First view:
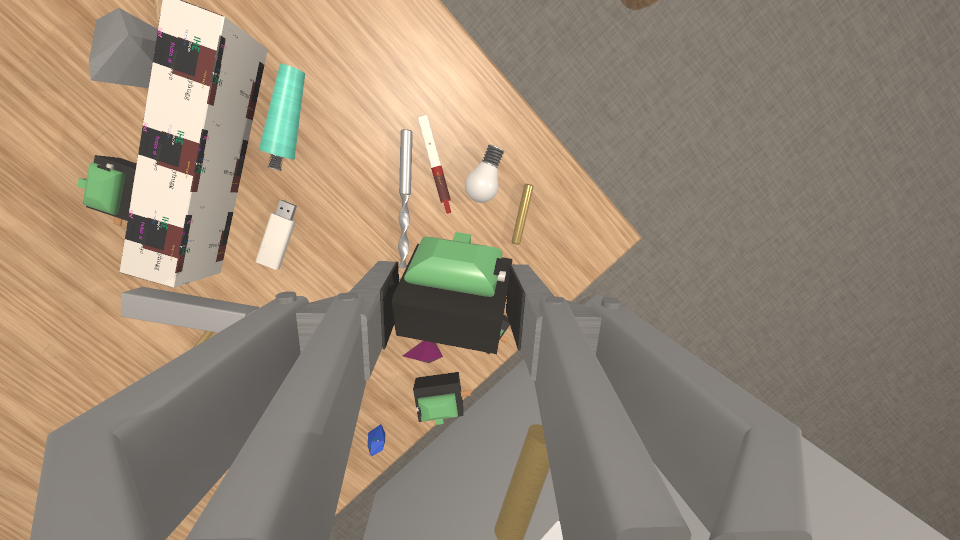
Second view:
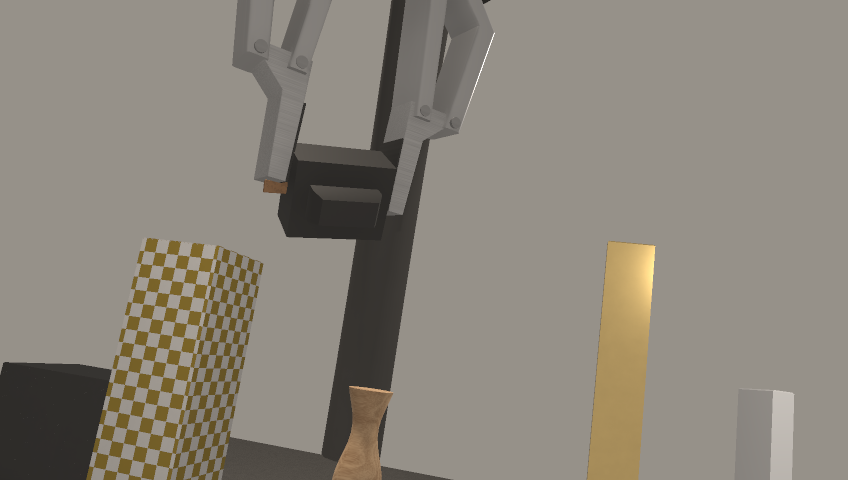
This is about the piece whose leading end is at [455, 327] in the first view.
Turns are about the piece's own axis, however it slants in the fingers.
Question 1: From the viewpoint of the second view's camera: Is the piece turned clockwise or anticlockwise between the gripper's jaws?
anticlockwise
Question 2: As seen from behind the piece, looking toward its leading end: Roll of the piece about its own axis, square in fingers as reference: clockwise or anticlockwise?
clockwise
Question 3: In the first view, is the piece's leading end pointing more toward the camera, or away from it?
away
